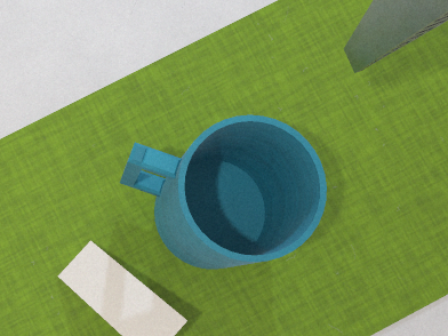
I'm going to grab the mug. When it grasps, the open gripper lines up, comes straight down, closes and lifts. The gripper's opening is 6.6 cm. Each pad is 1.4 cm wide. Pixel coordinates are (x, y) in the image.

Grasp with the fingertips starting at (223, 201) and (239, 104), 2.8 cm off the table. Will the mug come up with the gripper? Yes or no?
Yes
